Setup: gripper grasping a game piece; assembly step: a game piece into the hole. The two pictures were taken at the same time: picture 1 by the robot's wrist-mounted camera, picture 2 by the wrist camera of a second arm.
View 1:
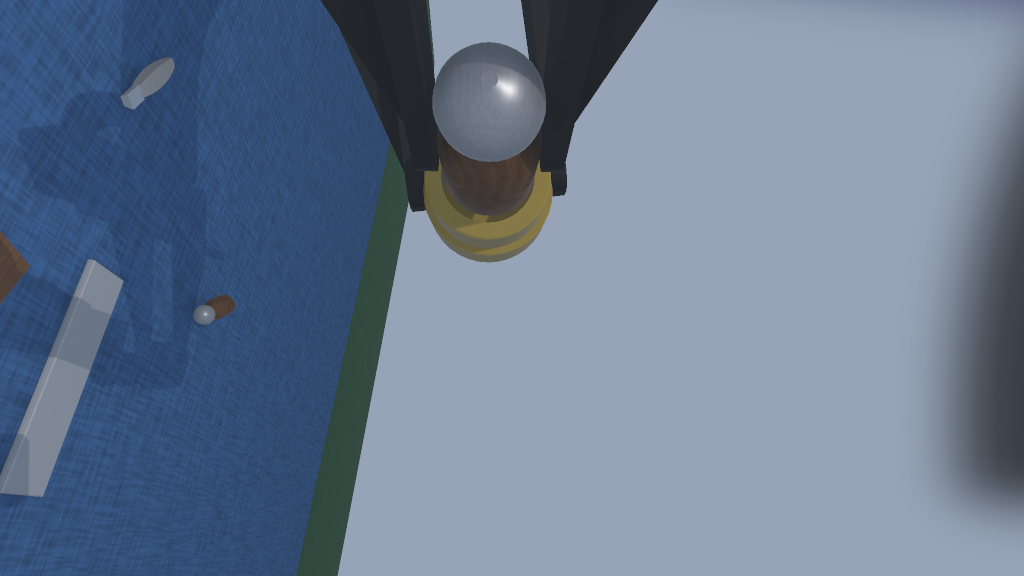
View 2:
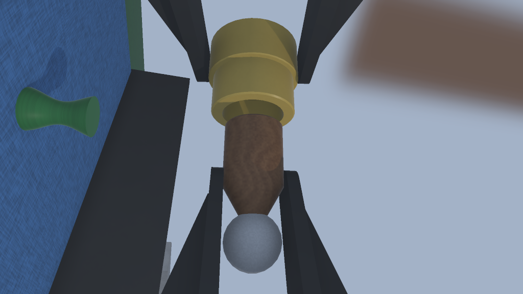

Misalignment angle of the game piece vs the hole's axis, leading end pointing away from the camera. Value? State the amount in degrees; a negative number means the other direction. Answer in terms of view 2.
0
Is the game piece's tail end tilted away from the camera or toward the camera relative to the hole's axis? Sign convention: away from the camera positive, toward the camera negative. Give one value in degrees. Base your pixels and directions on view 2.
0
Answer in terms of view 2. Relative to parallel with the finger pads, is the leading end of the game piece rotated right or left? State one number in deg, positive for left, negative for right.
0
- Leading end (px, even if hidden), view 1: (489, 172)
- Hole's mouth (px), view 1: (487, 176)
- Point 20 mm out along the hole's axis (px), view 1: (487, 142)
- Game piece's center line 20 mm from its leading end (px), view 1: (489, 136)
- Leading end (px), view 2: (253, 126)
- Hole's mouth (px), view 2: (253, 115)
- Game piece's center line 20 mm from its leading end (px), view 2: (253, 193)
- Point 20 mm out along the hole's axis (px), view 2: (252, 180)
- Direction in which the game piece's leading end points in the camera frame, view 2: [0.00, -0.93, 0.36]
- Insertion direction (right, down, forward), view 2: [0.00, -0.93, 0.36]
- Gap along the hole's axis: 3.5 mm
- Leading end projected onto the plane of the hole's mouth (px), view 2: (254, 115)
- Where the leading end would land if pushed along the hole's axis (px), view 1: (489, 177)
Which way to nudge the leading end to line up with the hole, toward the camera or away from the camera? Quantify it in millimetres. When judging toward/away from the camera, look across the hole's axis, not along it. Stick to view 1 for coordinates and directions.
0.2 mm away
